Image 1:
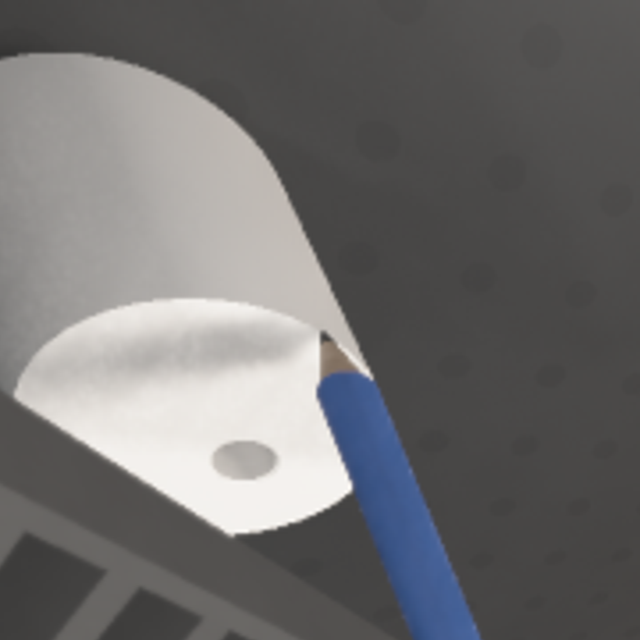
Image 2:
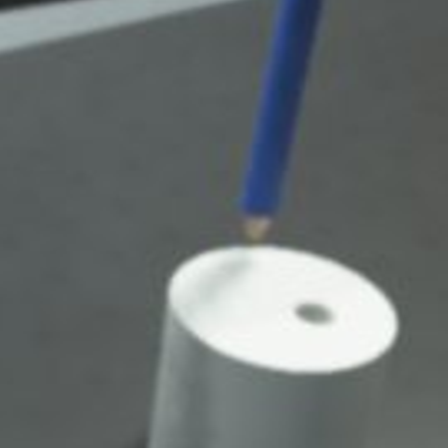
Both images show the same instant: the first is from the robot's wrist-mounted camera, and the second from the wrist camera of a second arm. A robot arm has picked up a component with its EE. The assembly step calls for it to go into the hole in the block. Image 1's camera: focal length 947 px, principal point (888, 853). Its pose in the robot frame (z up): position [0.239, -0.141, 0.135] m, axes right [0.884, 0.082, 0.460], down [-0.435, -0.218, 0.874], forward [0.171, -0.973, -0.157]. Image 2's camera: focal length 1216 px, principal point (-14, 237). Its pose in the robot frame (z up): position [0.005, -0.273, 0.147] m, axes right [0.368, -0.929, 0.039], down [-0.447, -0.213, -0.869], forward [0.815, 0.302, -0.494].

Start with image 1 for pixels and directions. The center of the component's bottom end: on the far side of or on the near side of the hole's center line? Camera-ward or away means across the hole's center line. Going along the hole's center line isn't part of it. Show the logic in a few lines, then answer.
Image 1: leading end at (323, 333), hole at (245, 463)
Image 2: leading end at (250, 247), hole at (315, 313)
Let g be the gap along the axis, d the offset away from image 1's camera, and s the offset to the right in image 1
s ≈ 15.5 mm
In image 1 it looks -12.9 mm out along the axis: 0.76 g + 0.65 d - 0.04 s = -12.9
In image 2 it looks -14.9 mm across the axis (right is positive): 0.97 d + 0.24 s = -14.9
Solving: g = 0.3 mm, d = -19.2 mm
=> Near side
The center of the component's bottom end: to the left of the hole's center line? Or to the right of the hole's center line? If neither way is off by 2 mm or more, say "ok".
Right
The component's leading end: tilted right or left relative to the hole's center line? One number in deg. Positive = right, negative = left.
2
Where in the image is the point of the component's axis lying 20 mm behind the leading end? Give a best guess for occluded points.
(377, 467)
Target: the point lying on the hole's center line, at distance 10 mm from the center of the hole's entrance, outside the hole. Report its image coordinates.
(270, 521)
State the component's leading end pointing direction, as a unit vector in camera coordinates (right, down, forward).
[-0.41, -0.90, 0.13]
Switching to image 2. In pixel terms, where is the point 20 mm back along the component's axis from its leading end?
(268, 161)
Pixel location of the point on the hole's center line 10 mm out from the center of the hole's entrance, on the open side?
(324, 266)
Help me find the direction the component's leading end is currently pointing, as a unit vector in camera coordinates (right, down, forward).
[-0.06, 0.84, 0.54]
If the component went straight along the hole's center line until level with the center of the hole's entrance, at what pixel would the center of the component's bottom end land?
(250, 248)
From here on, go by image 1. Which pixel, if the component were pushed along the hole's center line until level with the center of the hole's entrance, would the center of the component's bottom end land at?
(323, 332)
